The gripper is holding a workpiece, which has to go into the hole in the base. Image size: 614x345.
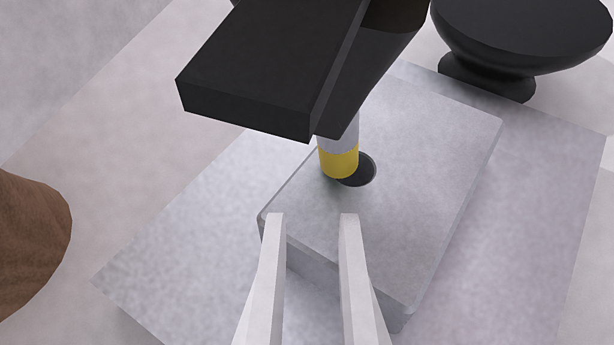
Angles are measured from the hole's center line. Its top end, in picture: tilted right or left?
left
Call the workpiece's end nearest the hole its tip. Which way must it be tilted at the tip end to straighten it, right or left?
left
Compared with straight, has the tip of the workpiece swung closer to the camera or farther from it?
farther
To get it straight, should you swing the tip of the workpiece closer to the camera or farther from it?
closer
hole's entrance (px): (352, 167)
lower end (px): (339, 162)
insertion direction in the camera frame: [0.00, 0.60, 0.80]
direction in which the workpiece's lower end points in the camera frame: [0.11, 0.50, 0.86]
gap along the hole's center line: 1 mm
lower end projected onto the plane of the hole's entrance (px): (338, 164)
